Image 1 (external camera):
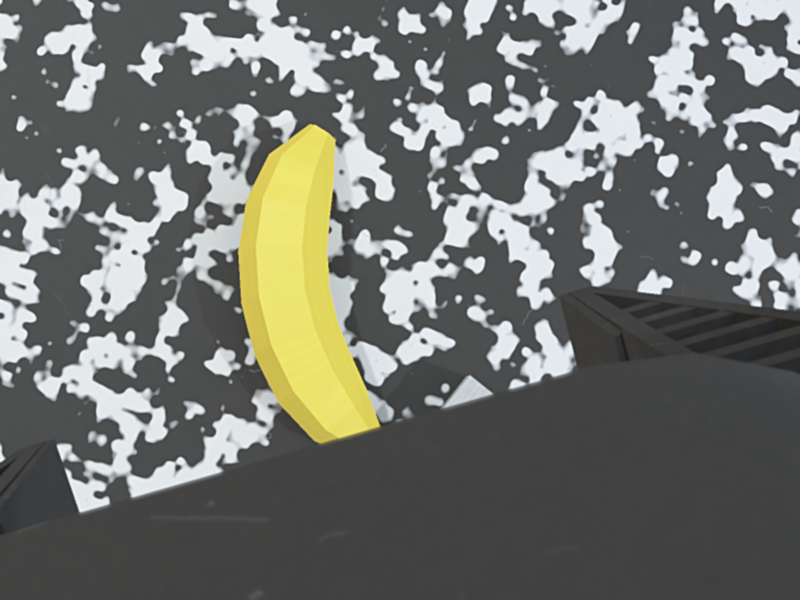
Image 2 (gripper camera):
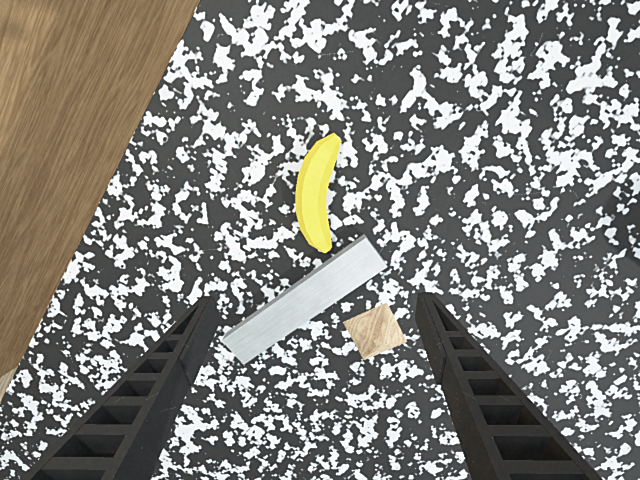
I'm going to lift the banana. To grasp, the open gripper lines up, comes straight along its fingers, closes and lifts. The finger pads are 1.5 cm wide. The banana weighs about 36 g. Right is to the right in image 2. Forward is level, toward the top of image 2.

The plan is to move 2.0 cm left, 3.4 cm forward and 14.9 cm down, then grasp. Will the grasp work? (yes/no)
yes

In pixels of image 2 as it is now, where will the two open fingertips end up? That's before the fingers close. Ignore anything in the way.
(251, 198) and (353, 194)

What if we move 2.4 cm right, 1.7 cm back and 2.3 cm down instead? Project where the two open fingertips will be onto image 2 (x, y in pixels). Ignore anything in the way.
(278, 318) and (448, 316)

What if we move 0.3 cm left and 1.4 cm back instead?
(213, 334) and (406, 332)

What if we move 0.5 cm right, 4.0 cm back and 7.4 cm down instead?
(265, 314) and (393, 312)

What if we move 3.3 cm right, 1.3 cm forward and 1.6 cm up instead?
(282, 299) and (514, 295)
